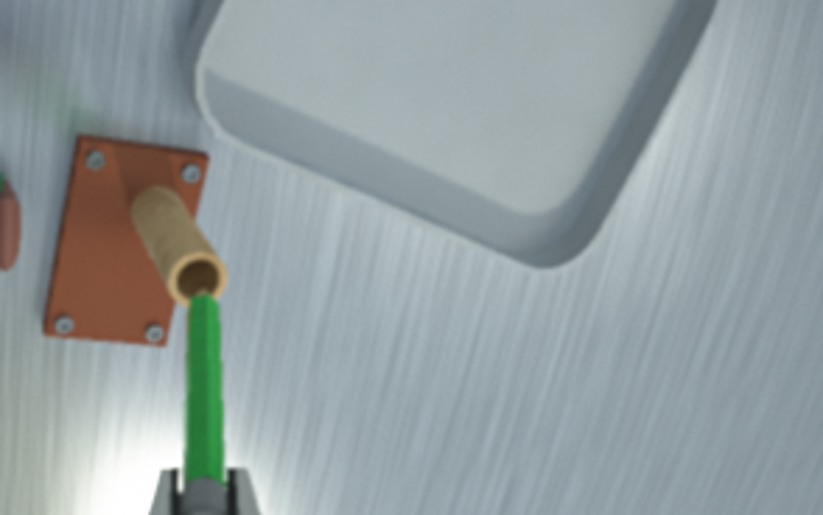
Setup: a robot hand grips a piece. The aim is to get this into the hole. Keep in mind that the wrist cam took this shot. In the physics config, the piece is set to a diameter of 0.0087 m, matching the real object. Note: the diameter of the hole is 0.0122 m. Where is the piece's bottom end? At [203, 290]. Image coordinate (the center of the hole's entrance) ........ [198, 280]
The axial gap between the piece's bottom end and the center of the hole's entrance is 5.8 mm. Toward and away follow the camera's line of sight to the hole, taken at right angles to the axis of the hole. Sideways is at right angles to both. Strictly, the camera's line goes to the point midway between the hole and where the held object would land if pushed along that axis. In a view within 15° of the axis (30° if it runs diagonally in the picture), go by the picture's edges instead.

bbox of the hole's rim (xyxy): [175, 259, 220, 301]

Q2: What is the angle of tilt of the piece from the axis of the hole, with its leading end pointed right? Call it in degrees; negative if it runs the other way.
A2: 12.4

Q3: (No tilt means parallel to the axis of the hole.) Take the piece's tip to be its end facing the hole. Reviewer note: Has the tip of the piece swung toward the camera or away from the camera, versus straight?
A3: The tip has swung 7.5° away from the camera.

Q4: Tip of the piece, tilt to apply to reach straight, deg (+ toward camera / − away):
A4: 7.5°
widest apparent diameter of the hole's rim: 46 px
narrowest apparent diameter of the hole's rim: 40 px

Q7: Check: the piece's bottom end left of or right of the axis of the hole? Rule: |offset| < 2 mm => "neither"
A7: neither
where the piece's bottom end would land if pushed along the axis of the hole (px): [197, 280]
